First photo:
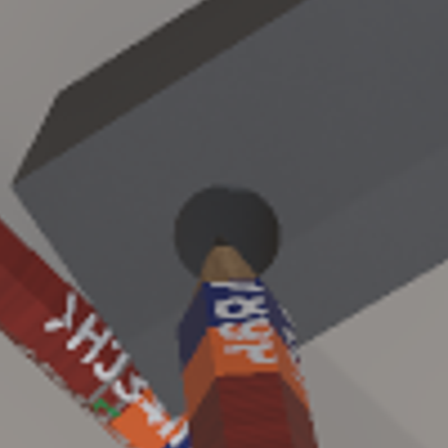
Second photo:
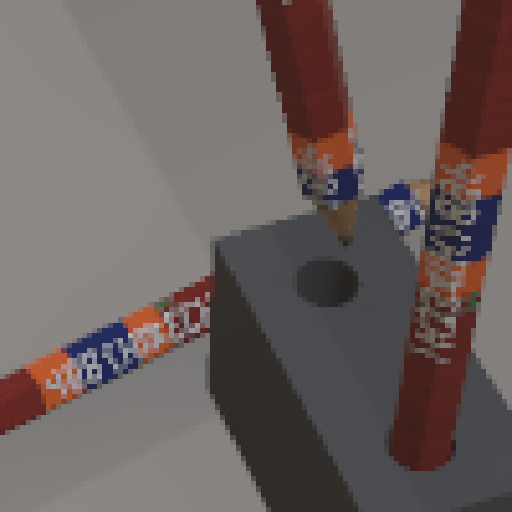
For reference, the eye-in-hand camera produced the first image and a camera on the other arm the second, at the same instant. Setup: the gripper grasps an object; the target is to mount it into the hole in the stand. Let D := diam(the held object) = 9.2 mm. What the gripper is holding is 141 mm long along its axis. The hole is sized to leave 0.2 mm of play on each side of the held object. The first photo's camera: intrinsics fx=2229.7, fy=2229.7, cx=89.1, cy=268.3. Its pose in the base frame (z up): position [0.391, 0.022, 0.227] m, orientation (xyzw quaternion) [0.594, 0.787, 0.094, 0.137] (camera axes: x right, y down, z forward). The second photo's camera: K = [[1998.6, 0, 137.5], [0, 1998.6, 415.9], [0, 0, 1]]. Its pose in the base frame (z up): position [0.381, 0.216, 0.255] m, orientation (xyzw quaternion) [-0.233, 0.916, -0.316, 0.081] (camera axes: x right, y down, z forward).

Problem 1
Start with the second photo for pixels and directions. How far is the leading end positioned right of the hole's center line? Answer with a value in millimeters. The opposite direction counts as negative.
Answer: +2.2

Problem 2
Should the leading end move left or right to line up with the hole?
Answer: Left

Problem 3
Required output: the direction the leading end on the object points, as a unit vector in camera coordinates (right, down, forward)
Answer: [0.22, 0.54, 0.82]

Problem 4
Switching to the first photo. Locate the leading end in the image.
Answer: (219, 240)

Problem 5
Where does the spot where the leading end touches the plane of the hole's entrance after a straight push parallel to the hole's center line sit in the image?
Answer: (224, 212)

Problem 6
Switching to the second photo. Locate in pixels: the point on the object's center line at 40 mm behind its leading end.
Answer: (305, 54)

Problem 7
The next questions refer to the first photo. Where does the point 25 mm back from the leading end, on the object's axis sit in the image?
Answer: (245, 396)

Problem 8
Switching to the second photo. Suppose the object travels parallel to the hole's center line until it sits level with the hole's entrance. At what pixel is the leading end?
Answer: (342, 283)

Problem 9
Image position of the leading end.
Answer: (347, 245)

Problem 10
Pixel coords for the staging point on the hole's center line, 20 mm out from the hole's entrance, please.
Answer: (337, 186)

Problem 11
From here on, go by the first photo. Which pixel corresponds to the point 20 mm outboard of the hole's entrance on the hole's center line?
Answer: (215, 309)

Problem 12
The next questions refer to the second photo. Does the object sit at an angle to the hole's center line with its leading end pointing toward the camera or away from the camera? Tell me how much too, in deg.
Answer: Away, 7°

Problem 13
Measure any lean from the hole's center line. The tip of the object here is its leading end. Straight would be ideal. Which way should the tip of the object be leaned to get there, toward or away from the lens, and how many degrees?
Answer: Toward the lens, 7°

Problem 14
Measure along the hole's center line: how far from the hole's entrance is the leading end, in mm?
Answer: 8.4 mm

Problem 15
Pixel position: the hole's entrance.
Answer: (327, 282)

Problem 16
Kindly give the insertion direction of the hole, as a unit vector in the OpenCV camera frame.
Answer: [0.00, 0.62, 0.79]

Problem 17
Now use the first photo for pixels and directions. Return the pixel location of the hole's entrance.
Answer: (227, 236)

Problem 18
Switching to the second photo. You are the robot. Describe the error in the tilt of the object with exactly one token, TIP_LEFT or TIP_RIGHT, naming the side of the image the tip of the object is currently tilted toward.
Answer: TIP_RIGHT

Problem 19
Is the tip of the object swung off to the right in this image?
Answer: Yes.

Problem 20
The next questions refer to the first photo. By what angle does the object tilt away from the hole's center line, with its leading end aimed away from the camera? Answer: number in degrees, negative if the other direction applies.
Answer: -10
